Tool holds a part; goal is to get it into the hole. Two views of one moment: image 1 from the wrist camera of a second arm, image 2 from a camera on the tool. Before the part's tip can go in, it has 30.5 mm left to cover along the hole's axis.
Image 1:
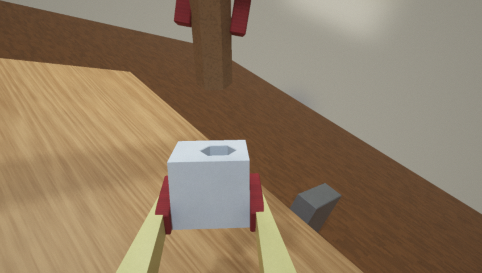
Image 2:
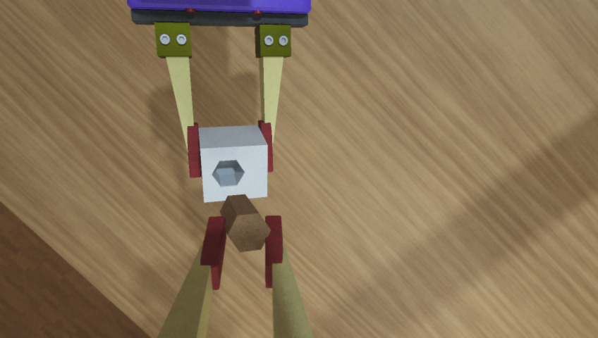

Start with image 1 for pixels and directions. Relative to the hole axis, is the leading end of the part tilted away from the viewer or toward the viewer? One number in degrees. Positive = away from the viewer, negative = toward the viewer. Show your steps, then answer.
If it were straight, the part would be seen about 84° from end-on
It's seen about 66° from end-on
Its tail end leans 84 - 66 = 18° toward the viewer, so its leading end points away from the viewer
Answer: 18
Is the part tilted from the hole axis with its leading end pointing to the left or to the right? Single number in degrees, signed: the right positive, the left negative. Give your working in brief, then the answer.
Leading end at [214, 83]
30 mm back along its center line: [210, 14]
If it were straight, that would be at [212, 12]
The difference has a component of 1.3 px to the left
At about 2.42 px/mm, that's 1.3 / 2.42 = 0.5 mm
Its tail end leans asin(0.5 / 30) = 1° that way, so its leading end points to the right
Answer: 1
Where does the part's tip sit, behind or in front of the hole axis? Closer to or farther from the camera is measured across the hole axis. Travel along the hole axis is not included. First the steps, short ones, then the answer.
Image 1: leading end at [214, 83], hole at [218, 150]
Image 2: leading end at [237, 209], hole at [228, 173]
Let g be the gap along the axis, d the offset away from image 1's camera, and s the offset to the right in image 1
s ≈ -0.8 mm
In image 1 it looks 30.3 mm out along the axis: 0.95 g + 0.31 d = 30.3
In image 2 it looks 17.4 mm out along the axis: 0.45 g + 0.89 d - 0.12 s = 17.4
Solving: g = 30.6 mm, d = 4.0 mm
Answer: behind
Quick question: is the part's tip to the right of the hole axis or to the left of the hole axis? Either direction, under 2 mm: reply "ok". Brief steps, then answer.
Leading end at [214, 83], hole at [218, 150]
Gap along the axis ≈ 30.5 mm
Pushed straight in, it lands at [216, 147]
Its miss has a component of 1.8 px to the left
Scale that way ≈ 2.12 px/mm
Offset = 1.8 / 2.12 = 0.8 mm
Answer: ok
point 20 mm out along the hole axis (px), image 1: [217, 107]
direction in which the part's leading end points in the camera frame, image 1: [0.00, 0.83, 0.56]
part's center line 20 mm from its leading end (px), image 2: [242, 219]
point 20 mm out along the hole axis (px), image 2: [232, 191]
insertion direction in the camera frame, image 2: [-0.26, -0.42, 0.87]
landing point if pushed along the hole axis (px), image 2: [230, 180]
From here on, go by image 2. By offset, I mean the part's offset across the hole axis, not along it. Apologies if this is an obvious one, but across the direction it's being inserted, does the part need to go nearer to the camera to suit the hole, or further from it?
nearer
